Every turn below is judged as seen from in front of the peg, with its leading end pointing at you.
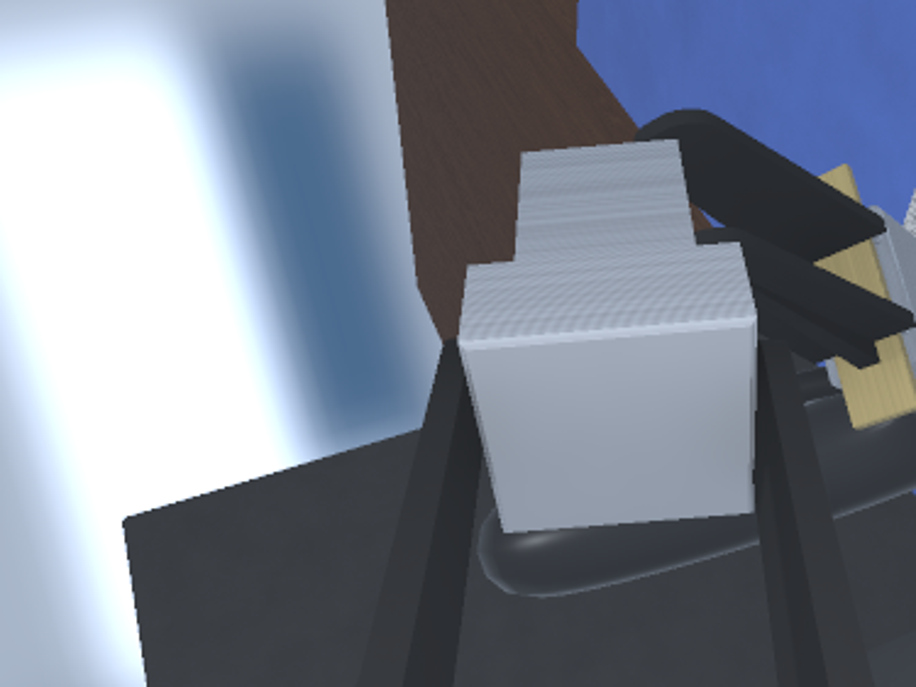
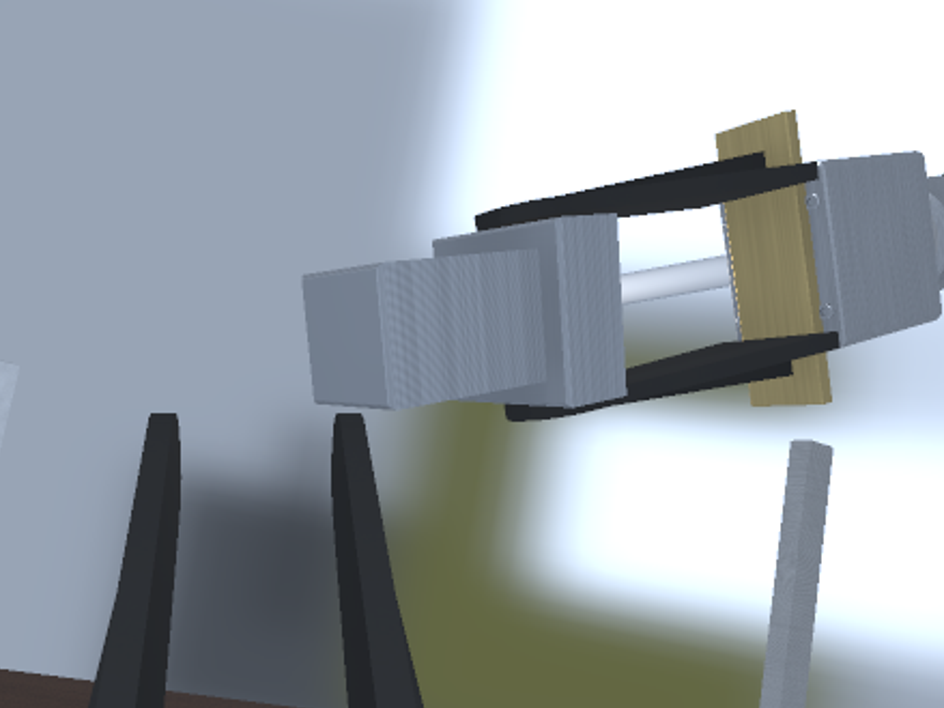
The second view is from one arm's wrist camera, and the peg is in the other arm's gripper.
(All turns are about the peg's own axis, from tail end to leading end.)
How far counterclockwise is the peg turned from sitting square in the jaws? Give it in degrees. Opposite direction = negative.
-5
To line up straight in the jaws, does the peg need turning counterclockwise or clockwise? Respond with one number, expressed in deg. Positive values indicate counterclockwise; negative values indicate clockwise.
5
